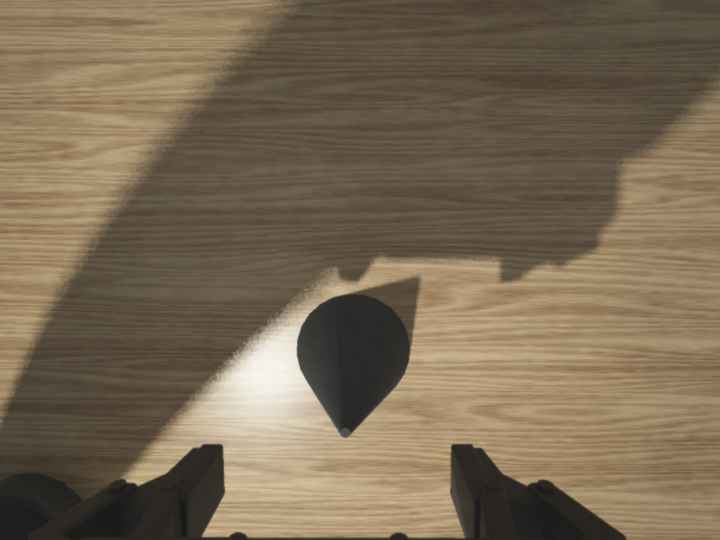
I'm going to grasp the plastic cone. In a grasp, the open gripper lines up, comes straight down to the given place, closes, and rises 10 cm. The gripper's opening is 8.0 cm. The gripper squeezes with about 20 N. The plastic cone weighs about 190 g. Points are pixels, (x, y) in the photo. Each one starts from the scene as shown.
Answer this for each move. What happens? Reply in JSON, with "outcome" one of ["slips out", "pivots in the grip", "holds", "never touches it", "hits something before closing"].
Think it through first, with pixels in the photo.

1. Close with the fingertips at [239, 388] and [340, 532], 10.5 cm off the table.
Way in: clear.
Between the pads: nothing. They close 1.8 cm to the side of it.
Answer: {"outcome": "never touches it"}

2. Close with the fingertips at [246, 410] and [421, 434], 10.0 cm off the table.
Way in: clear.
The fingers overlap it by 1.8 cm from their tips.
Width at the pads: 1.5 cm
Once gripped, the pads press on it about 20° from head-on.
Weight: about 190 g
Center of mass: [351, 364], 0.2 cm horizontally from the middle of where it's gripped
The pads can hold that.
Answer: {"outcome": "holds"}

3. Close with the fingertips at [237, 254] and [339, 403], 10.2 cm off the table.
Way in: a finger hits the plastic cone at [347, 427].
Answer: {"outcome": "hits something before closing"}

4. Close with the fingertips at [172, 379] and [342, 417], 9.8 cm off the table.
Way in: a finger hits the plastic cone at [344, 437].
Answer: {"outcome": "hits something before closing"}

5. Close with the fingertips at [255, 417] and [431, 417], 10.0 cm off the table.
Way in: clear.
The fingers overlap it by 1.8 cm from their tips.
Width at the pads: 1.5 cm
Once gripped, the pads press on it about 20° from head-on.
Weight: about 190 g
Center of mass: [351, 364], 0.0 cm horizontally from the middle of where it's gripped
The pads can hold that.
Answer: {"outcome": "holds"}
